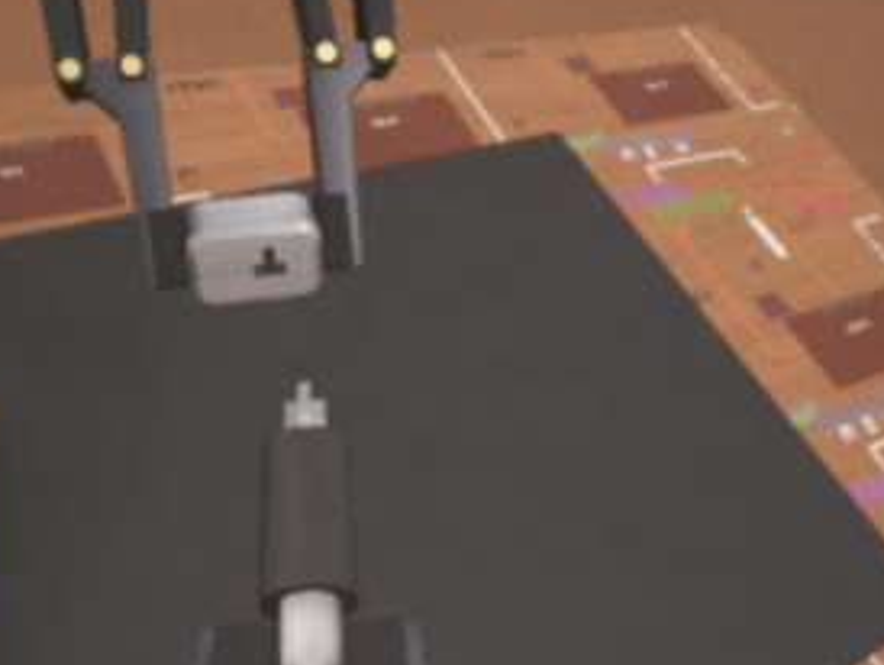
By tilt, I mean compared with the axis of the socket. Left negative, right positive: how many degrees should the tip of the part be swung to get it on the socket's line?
-7°
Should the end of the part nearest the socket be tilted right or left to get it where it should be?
left
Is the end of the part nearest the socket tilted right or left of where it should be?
right
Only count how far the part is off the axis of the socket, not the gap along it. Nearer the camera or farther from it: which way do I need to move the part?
Farther from it.
